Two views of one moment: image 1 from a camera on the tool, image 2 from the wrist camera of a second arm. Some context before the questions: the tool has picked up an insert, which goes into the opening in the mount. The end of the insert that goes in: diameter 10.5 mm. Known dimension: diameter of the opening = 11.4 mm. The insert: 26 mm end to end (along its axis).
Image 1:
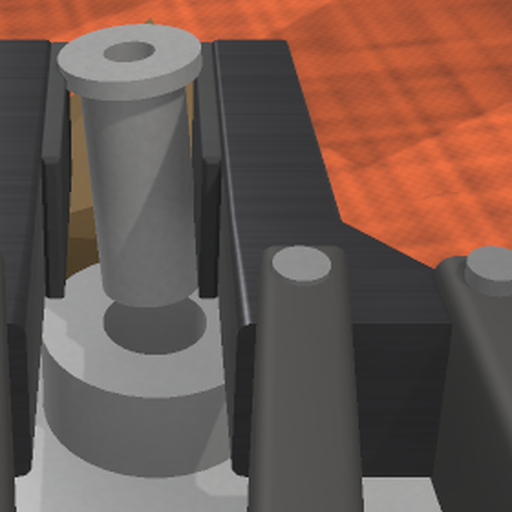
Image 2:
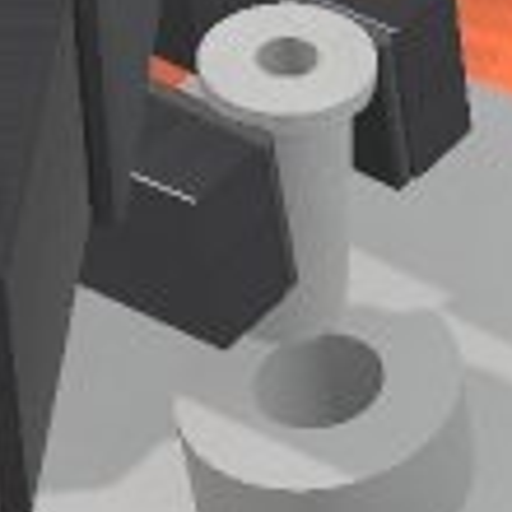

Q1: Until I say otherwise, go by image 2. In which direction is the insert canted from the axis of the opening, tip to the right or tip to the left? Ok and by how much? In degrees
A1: Left, 7.8°
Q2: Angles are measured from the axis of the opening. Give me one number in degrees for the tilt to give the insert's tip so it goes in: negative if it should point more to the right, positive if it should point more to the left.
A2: -7.8°
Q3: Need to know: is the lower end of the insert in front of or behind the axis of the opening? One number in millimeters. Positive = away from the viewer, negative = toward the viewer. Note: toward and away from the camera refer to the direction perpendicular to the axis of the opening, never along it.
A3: 2
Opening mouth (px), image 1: [154, 321]
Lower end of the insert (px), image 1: [151, 280]
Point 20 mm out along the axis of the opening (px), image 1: [156, 167]
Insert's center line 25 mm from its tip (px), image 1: [130, 63]
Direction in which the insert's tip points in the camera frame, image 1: [0.09, 0.90, 0.43]
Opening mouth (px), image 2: [318, 380]
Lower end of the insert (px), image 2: [285, 300]
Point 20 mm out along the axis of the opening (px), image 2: [287, 206]
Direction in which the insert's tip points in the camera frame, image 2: [-0.04, 0.81, 0.58]
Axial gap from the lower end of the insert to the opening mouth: 8 mm
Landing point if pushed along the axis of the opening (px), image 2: [297, 364]
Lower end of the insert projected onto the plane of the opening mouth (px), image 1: [151, 337]
